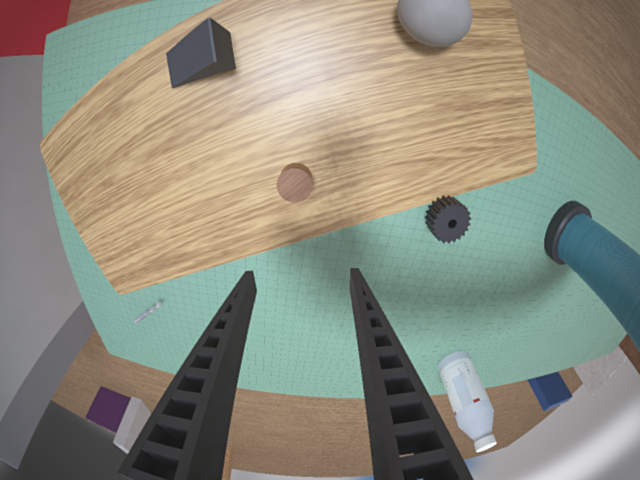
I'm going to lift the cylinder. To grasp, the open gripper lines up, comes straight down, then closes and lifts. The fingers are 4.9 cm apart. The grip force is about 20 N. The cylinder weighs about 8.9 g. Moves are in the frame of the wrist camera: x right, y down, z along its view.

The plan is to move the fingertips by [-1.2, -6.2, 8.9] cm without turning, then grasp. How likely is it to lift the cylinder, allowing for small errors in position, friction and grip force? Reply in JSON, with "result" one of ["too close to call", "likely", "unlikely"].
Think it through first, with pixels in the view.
Open fingertips: [266, 192] and [324, 190]
Their height above the table: 1.7 cm
Way in: clear.
The fingers overlap it by 0.5 cm from their tips.
Width at the pads: 2.9 cm
Once gripped, the pads press on it head-on.
Weight: about 8.9 g
Center of mass: [295, 182], 0.6 cm horizontally from the middle of where it's gripped
The pads can hold that.
Answer: {"result": "likely"}
